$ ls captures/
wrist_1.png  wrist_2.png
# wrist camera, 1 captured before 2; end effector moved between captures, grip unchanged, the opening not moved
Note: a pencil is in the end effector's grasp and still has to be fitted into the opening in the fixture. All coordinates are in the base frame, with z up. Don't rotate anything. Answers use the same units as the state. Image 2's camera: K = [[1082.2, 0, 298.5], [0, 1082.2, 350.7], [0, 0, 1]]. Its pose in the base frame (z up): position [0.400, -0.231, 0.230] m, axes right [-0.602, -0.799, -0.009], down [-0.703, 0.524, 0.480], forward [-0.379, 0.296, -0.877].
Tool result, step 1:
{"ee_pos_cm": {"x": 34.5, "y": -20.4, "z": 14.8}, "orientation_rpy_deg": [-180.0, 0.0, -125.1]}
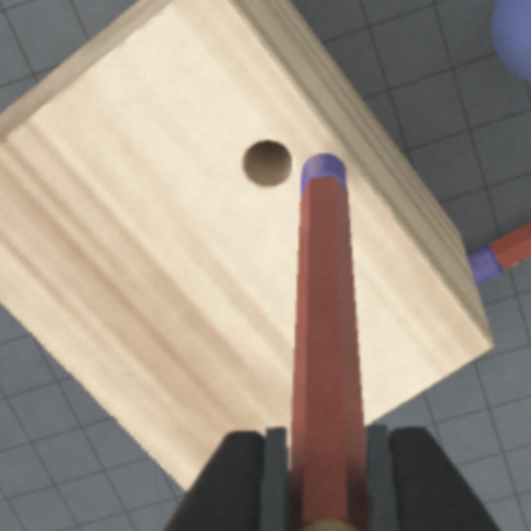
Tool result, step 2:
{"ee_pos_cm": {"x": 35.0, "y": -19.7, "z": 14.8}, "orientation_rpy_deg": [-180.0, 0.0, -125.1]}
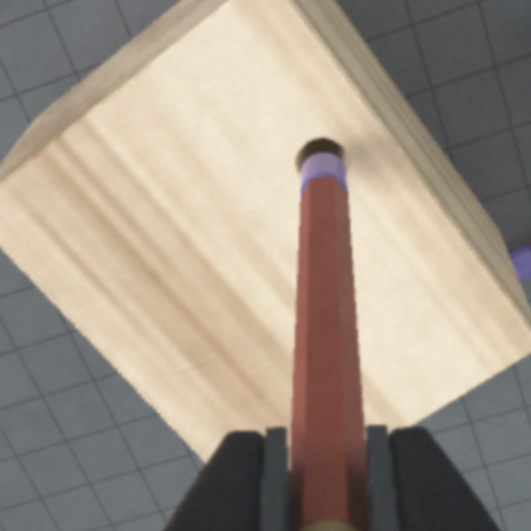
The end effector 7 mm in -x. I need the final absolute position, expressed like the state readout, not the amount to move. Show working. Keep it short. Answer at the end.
Now at {"x": 35.0, "y": -19.7, "z": 14.8}
Move by {"x": -0.7, "y": 0.0, "z": 0.0}
x: 35.0 - 0.7 = 34.3
y: -19.7 + 0.0 = -19.7
z: 14.8 + 0.0 = 14.8
Answer: {"x": 34.3, "y": -19.7, "z": 14.8}
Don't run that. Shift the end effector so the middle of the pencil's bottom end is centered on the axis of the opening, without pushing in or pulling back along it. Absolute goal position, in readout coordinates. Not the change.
{"x": 35.0, "y": -19.7, "z": 14.8}
